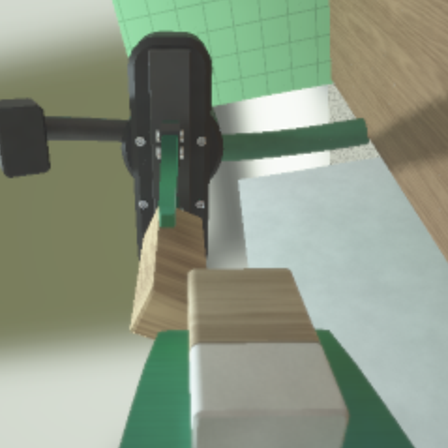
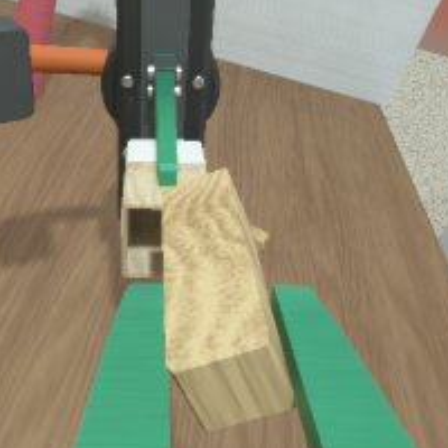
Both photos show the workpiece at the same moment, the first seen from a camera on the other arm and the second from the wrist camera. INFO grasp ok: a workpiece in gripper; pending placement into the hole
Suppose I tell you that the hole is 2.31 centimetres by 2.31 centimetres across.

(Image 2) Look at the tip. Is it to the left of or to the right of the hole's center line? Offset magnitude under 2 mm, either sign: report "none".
Right

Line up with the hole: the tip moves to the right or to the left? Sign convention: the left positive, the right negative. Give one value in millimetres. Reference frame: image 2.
11.5

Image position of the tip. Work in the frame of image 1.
[169, 321]

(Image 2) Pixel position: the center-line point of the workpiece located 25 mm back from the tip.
[214, 264]

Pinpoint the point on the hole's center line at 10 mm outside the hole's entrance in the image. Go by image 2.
[167, 265]

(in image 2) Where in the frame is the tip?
[205, 204]

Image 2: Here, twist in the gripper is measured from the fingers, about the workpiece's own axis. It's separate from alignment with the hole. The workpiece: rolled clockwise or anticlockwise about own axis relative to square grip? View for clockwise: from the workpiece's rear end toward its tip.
Anticlockwise

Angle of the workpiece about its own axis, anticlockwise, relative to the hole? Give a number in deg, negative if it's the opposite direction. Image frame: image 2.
24

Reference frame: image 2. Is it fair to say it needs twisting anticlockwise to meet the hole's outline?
No

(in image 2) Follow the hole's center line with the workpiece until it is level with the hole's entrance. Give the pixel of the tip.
[202, 190]

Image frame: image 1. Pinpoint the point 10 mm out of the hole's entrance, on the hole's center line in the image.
[233, 288]

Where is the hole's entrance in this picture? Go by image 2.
[166, 243]

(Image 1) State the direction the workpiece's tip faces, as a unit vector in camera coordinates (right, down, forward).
[0.02, 0.45, -0.89]

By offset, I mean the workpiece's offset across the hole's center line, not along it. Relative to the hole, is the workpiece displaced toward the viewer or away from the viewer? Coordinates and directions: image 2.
Toward the viewer

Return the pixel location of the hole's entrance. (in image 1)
[237, 310]

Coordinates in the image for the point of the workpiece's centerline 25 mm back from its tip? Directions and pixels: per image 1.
[171, 272]

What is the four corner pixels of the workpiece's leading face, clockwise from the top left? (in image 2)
[166, 190], [223, 169], [243, 217], [188, 236]

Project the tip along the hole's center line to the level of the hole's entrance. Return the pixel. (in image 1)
[169, 339]
